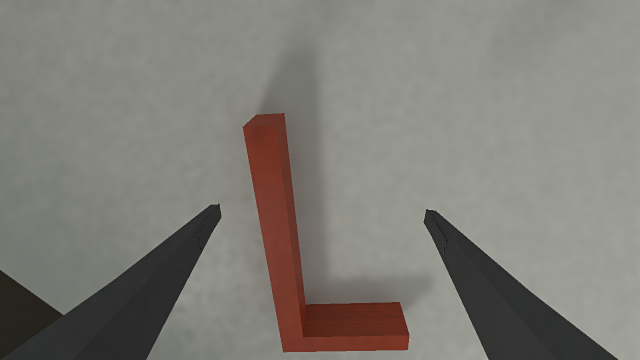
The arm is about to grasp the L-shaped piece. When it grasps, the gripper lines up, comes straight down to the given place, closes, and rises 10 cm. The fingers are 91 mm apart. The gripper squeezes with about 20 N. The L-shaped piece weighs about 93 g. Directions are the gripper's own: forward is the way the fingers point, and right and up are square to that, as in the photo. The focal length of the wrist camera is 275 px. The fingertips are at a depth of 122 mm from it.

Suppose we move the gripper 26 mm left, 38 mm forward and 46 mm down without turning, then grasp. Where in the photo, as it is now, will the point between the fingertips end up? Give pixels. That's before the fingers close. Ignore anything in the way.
[281, 241]

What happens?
It's held firmly, and lifts cleanly.

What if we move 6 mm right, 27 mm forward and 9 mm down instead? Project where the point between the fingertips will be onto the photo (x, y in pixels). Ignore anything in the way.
[332, 201]

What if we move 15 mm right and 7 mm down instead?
[354, 226]

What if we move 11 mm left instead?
[297, 212]

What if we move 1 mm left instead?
[319, 212]
